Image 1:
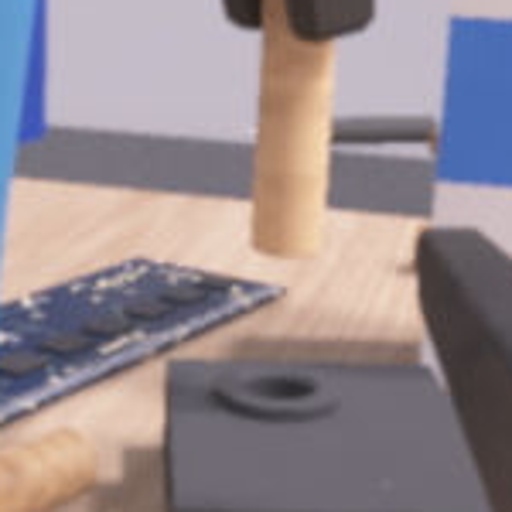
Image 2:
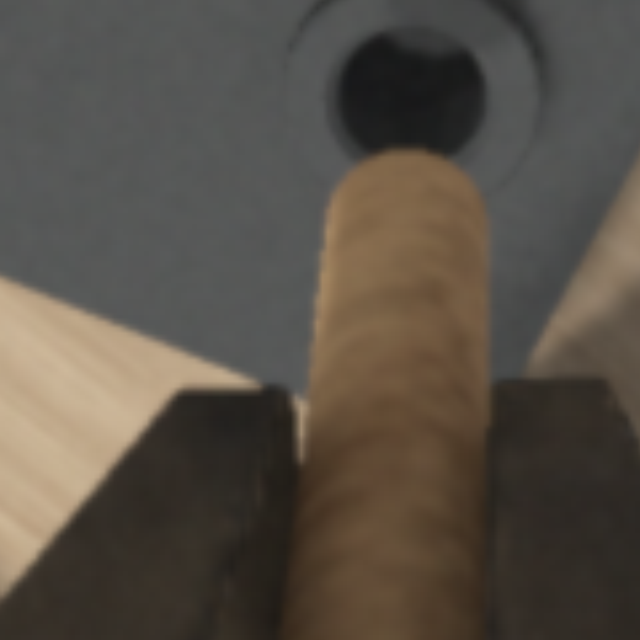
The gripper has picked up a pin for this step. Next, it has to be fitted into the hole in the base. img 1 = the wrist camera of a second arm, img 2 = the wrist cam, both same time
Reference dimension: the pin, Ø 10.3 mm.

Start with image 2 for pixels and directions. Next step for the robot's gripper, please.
It's lined up and straight, so guide it straight in.
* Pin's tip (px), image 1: (285, 250)
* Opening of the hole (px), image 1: (277, 384)
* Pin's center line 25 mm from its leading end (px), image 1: (295, 78)
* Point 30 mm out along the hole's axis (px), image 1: (288, 186)
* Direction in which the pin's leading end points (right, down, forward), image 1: [-0.05, 0.97, 0.22]
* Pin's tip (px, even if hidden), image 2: (407, 221)
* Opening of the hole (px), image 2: (412, 101)
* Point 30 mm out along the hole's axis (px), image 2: (403, 284)
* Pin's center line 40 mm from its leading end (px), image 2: (391, 544)
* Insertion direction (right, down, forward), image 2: [0.01, -0.44, 0.90]
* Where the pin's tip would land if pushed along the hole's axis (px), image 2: (413, 102)
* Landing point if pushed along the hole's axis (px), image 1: (277, 384)
